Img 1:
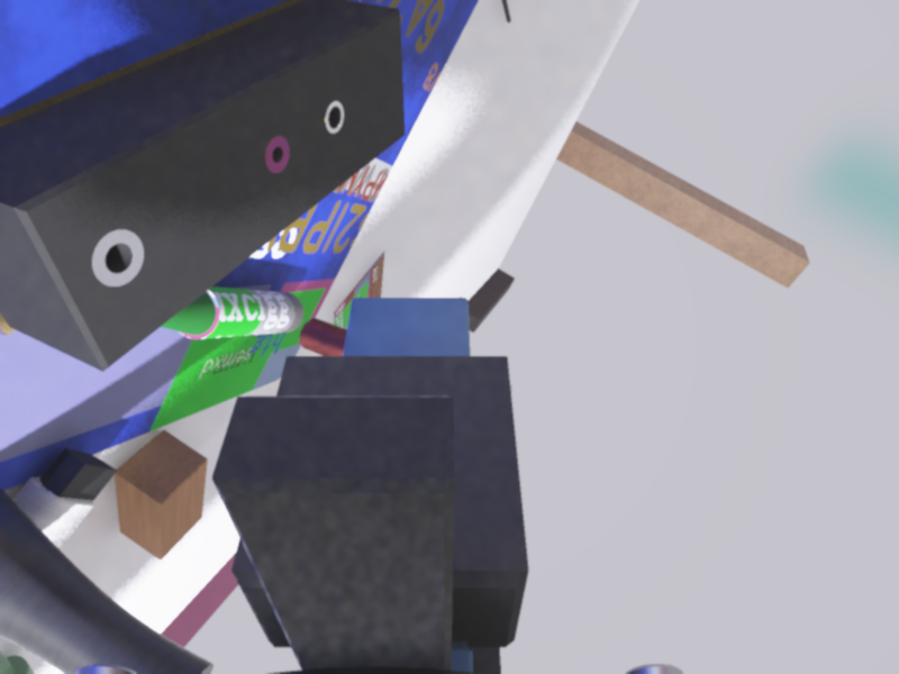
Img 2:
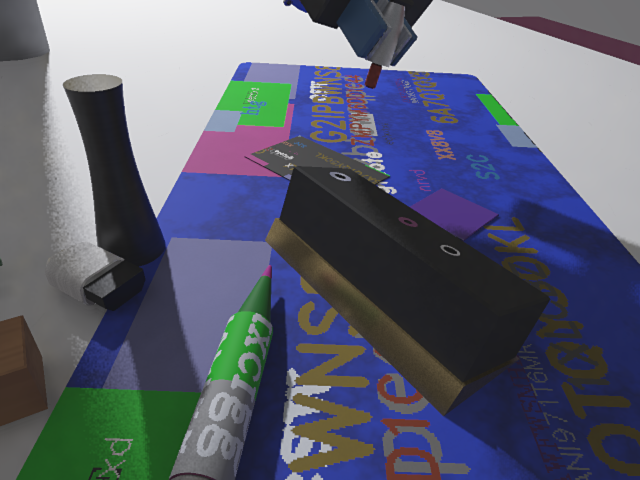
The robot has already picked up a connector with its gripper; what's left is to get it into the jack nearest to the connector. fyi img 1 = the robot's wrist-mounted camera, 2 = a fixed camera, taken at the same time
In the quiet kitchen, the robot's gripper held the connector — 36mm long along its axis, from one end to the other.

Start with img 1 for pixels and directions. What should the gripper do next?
It's lined up and straight, so push it straight in.
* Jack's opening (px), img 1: x=118, y=258
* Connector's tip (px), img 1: x=306, y=331
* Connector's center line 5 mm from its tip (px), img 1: x=331, y=341
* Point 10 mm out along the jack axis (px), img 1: x=156, y=273
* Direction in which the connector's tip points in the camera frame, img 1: [-0.89, -0.32, 0.33]
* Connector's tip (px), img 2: x=369, y=87
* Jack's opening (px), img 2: x=340, y=176
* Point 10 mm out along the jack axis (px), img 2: x=346, y=157
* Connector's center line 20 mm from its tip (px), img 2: x=384, y=42
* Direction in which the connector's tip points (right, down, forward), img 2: [-0.29, 0.86, 0.42]
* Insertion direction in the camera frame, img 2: [-0.28, 0.86, 0.42]
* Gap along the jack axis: 44.7 mm
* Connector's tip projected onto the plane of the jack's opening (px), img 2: x=340, y=176
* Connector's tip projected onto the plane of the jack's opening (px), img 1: x=118, y=258
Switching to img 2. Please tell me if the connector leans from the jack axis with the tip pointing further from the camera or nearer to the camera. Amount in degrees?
0 deg
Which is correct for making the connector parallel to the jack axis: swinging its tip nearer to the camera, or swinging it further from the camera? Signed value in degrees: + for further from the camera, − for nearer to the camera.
0
